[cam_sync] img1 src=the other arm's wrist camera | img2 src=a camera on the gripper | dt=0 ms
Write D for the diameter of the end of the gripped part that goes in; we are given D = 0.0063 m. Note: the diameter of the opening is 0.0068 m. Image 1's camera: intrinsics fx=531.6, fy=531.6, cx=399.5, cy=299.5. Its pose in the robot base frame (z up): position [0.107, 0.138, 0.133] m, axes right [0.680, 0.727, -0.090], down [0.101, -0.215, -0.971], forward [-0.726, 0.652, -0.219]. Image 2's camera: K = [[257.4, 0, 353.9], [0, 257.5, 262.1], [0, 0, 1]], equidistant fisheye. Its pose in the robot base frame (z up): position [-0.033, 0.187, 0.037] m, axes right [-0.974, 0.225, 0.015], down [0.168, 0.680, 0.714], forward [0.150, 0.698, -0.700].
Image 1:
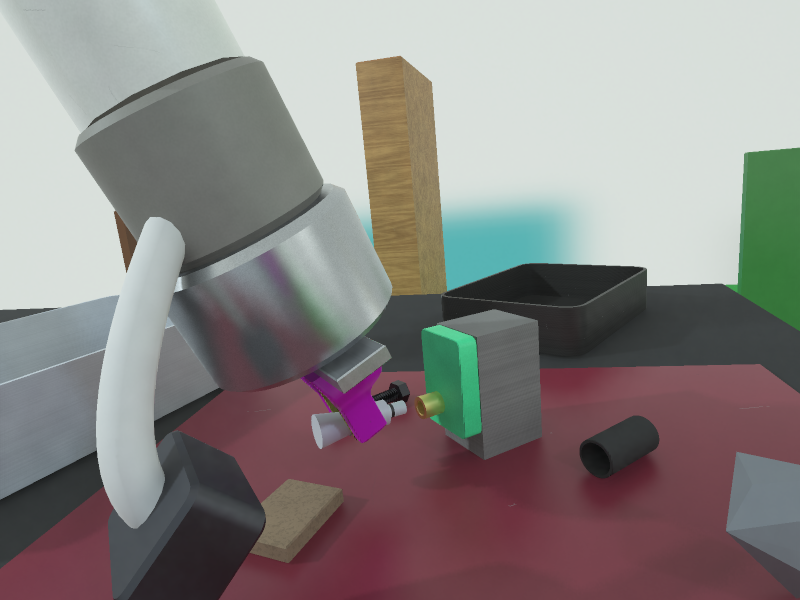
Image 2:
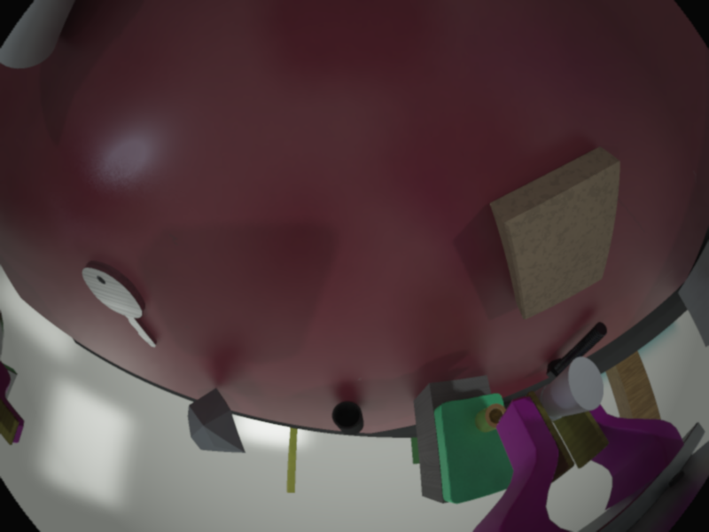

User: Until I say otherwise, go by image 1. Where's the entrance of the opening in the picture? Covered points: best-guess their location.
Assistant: [420, 408]
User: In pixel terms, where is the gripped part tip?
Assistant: [403, 406]
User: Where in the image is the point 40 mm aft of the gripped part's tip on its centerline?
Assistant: [321, 430]
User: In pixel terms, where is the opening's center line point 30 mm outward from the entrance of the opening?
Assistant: [364, 426]
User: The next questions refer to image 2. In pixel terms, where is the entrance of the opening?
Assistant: [496, 415]
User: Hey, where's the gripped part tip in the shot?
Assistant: [504, 423]
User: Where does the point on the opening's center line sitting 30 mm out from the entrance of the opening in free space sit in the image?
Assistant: [538, 393]
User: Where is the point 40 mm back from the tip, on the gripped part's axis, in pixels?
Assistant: [581, 386]
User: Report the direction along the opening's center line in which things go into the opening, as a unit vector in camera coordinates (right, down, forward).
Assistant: [-0.02, 0.70, 0.71]
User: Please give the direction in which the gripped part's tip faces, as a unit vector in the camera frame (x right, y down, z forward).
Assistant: [-0.06, 0.69, 0.72]
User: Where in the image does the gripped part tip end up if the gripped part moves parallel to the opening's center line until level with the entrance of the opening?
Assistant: [491, 428]
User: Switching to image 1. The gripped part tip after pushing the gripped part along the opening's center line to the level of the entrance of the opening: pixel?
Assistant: [423, 400]
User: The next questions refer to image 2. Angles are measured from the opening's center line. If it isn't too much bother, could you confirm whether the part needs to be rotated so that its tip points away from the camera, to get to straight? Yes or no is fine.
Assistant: Yes
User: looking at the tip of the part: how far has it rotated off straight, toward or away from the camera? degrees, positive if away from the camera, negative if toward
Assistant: -2.6°
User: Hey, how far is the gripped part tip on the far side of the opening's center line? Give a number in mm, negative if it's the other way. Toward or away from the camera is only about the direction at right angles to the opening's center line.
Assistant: -4.1
